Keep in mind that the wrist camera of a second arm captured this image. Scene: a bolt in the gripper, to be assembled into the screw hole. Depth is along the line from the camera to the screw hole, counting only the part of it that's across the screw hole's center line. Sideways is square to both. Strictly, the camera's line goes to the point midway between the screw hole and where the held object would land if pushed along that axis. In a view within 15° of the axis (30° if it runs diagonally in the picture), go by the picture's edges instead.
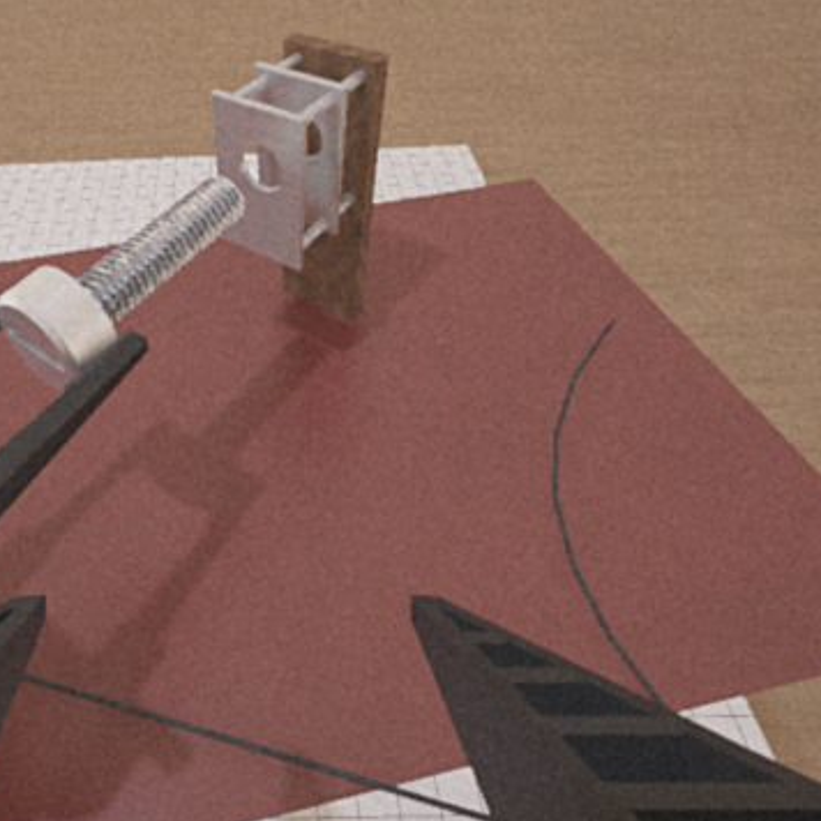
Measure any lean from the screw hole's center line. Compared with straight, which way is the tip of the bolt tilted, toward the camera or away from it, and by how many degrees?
Toward the camera, 3°
